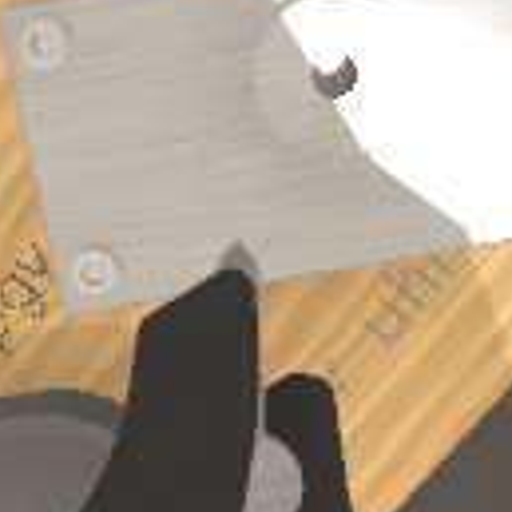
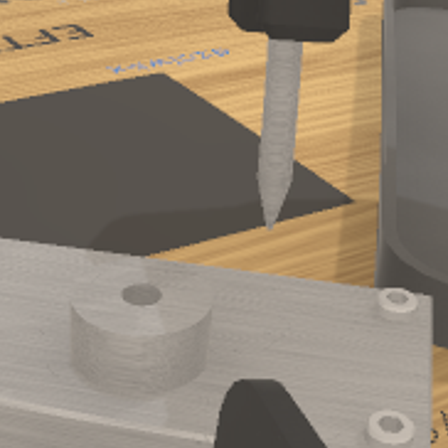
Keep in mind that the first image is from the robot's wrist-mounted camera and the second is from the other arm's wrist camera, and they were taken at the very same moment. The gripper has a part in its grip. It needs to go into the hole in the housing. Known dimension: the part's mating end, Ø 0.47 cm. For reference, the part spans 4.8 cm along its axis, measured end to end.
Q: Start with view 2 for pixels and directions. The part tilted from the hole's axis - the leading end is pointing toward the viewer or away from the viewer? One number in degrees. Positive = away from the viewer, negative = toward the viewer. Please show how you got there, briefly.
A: If it were straight, the part would be seen about 61° from end-on
It's seen about 76° from end-on
Its tail end leans 76 - 61 = 15° away from the viewer, so its leading end points toward the viewer
Answer: -15
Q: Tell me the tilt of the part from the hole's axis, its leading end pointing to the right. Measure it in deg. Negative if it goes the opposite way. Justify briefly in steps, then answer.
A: Leading end at (269, 229)
20 mm back along its center line: (282, 83)
If it were straight, that would be at (278, 92)
The difference has a component of 5.7 px to the right
At about 7.55 px/mm, that's 5.7 / 7.55 = 0.8 mm
Its tail end leans asin(0.8 / 20) = 2° that way, so its leading end points to the left
Answer: -2
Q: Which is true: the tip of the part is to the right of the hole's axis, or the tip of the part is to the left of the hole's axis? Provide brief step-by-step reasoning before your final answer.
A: Leading end at (269, 229), hole at (141, 294)
Gap along the axis ≈ 2.4 mm
Pushed straight in, it lands at (268, 245)
Its miss has a component of 123.2 px to the right
Scale that way ≈ 7.49 px/mm
Offset = 123.2 / 7.49 = 16.4 mm
Answer: Right
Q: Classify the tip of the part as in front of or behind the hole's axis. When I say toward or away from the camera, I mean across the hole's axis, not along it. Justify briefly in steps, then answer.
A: Leading end at (269, 229), hole at (141, 294)
Gap along the axis ≈ 2.4 mm
Pushed straight in, it lands at (268, 245)
Its miss has a component of 56.7 px away from the viewer
Scale that way ≈ 3.92 px/mm
Offset = 56.7 / 3.92 = 14.5 mm
Answer: Behind
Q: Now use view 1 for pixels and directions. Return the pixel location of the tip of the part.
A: (237, 243)
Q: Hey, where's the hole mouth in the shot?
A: (335, 75)
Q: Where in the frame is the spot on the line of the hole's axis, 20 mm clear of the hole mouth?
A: (342, 81)
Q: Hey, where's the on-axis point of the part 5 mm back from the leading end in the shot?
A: (237, 261)
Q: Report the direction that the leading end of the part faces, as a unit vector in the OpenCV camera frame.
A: [0.00, -0.48, 0.88]
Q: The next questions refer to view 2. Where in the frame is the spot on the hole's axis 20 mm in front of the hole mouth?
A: (143, 151)
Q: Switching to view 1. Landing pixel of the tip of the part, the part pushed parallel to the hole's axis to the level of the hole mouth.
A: (238, 239)
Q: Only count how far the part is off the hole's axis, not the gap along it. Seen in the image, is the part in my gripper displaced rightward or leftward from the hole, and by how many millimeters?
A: Leftward, 11.0 mm
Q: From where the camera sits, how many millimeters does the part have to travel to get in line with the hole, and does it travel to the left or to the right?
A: 11.0 mm, to the right
